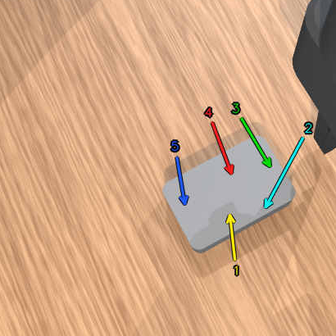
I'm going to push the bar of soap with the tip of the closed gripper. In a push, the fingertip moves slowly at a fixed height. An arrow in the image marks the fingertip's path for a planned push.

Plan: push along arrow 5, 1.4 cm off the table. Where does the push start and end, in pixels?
From [176, 157] to [184, 203]

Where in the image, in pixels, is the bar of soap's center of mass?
[228, 194]

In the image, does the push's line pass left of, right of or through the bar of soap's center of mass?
Left of it

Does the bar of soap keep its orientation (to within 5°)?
No.
